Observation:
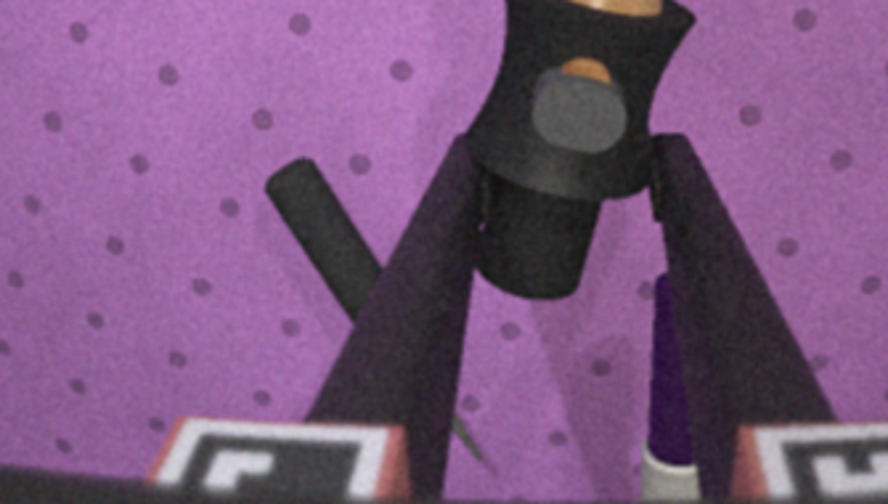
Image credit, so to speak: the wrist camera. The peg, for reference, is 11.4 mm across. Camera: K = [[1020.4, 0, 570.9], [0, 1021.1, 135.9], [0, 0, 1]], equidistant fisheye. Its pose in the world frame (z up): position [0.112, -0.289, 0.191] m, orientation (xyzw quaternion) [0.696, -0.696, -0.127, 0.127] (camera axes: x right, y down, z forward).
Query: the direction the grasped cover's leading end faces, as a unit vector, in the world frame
[-0.97, 0.24, -0.01]
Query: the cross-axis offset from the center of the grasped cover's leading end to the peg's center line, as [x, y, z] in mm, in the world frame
[0.0, -25.4, 0.2]
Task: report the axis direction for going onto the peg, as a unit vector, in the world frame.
[-1.00, 0.00, 0.00]
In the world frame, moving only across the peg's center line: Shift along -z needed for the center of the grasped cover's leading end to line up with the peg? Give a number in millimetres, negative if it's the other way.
-0.2
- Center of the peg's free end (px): [690, 284]
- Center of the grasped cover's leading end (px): [527, 273]
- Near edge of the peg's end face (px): [692, 303]
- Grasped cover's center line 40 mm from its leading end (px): [590, 29]
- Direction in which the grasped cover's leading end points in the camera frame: [-0.24, 0.91, 0.35]
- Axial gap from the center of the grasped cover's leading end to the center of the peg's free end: 2.1 mm
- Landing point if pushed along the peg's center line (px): [527, 284]
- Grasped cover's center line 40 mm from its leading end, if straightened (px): [522, 20]
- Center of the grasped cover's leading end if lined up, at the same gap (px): [691, 273]
